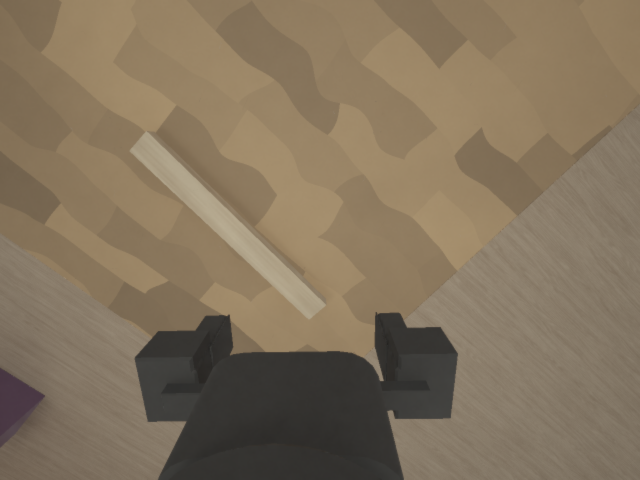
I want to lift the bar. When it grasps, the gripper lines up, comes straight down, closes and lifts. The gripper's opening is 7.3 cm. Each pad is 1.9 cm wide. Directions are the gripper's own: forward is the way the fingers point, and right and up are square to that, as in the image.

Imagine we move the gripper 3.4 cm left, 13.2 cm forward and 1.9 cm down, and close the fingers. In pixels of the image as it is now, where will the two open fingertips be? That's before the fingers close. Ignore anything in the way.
(235, 270) and (314, 269)

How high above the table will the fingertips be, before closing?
0.8 cm

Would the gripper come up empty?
No.

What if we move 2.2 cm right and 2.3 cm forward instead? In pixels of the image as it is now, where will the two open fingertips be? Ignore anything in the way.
(280, 308) and (406, 307)

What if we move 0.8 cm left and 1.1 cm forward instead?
(221, 320) and (356, 318)

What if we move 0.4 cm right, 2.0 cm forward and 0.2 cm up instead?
(247, 307) and (376, 305)

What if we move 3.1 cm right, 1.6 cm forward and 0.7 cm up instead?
(293, 303) and (426, 301)

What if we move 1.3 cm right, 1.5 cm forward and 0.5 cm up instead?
(262, 307) and (394, 305)

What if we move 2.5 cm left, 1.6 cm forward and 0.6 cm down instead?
(197, 325) and (326, 323)

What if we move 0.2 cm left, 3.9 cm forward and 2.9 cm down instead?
(248, 337) and (360, 335)

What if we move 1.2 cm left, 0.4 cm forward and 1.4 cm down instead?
(214, 350) and (350, 348)
